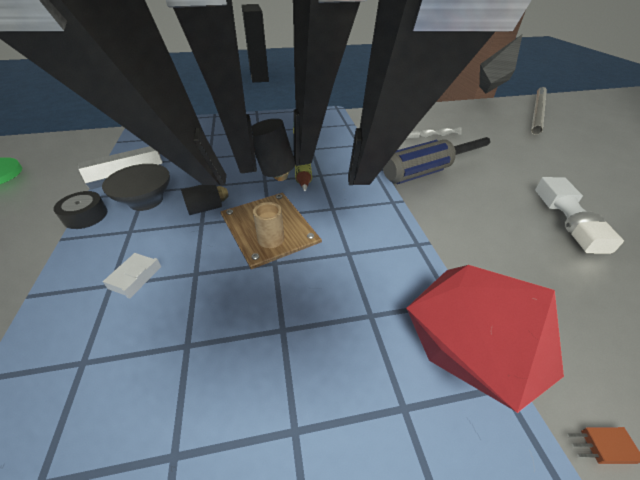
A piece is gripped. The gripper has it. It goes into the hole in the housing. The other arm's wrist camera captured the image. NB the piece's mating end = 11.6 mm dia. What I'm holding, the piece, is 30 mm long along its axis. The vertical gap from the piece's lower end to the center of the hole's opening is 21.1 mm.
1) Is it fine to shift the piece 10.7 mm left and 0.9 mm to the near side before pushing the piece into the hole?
No. Tilt the piece's top 12 deg right and 3 deg to the near side, pivoting on its tip. Then make that move, and push it straight in.
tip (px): [282, 177]
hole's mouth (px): [267, 210]
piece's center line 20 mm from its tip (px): [271, 145]
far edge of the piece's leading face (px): [281, 175]
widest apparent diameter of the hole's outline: 22 px
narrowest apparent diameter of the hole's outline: 13 px
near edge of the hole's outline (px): [267, 216]
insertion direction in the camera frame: [-0.01, 0.73, 0.69]
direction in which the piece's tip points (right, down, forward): [0.21, 0.72, 0.66]
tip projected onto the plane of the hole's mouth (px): [284, 207]
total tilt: 13 deg
